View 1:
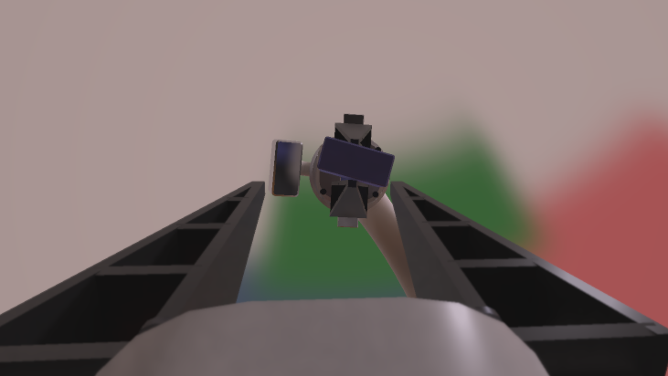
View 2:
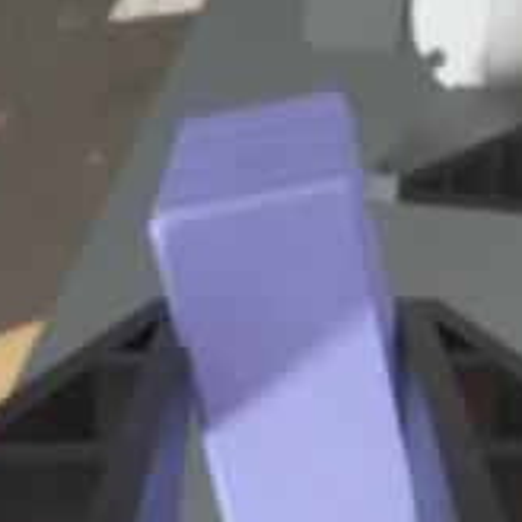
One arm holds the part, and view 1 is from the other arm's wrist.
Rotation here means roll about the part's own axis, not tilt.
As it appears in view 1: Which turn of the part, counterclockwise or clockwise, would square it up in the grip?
Counterclockwise
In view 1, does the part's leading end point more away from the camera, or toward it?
Toward
